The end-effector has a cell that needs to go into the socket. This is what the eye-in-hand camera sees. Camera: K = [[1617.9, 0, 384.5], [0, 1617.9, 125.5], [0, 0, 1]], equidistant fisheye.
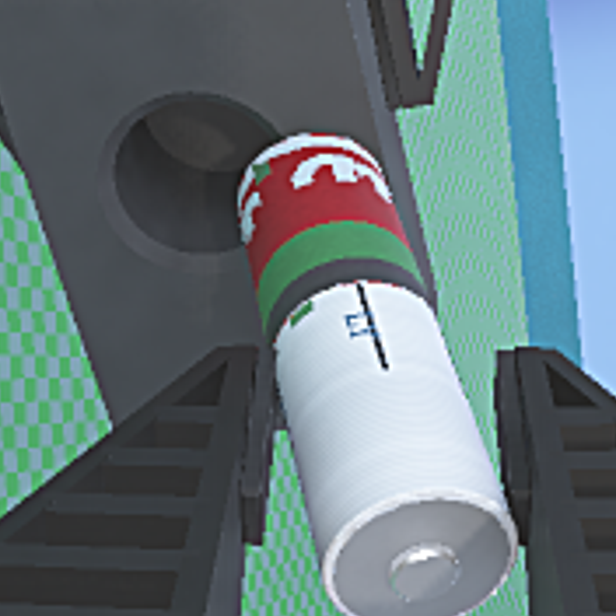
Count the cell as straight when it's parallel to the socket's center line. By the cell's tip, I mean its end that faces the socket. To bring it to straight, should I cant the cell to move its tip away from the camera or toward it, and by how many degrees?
Tip away from the camera, 3.2°

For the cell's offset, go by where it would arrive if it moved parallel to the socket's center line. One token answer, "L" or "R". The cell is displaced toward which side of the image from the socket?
R

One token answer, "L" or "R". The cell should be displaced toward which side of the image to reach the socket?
L

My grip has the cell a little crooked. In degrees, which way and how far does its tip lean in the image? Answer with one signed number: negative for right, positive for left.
12.2°

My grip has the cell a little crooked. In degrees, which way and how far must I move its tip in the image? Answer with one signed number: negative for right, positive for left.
-12.2°

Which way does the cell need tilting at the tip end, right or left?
Right
